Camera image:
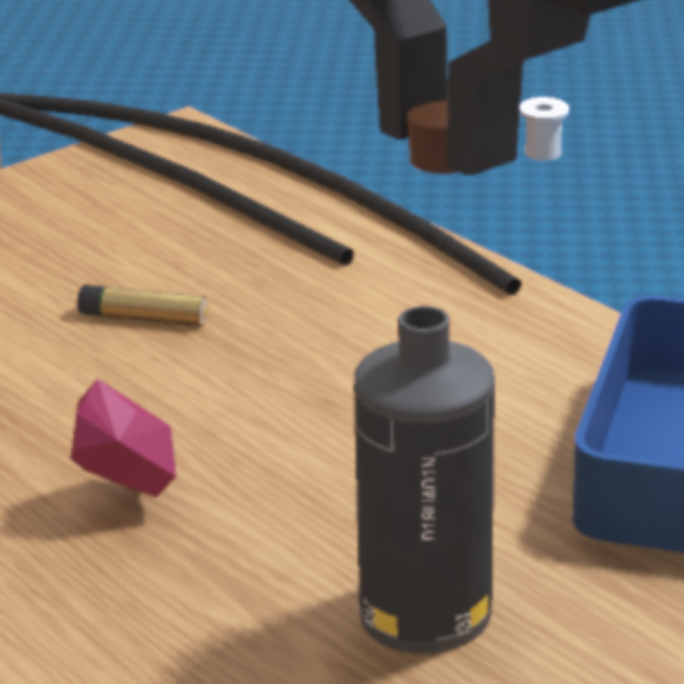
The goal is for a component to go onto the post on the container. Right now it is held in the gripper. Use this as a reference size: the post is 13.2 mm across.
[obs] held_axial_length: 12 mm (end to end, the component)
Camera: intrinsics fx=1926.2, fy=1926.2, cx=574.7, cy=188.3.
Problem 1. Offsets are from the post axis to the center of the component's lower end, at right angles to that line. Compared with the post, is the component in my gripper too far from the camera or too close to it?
It's too close to the camera.
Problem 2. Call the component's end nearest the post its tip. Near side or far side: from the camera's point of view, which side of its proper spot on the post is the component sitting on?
Near side
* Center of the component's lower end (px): (445, 160)
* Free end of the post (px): (423, 317)
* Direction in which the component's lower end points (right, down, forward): [0.01, 0.91, 0.41]
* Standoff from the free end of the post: 45.2 mm
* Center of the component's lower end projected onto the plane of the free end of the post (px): (445, 322)
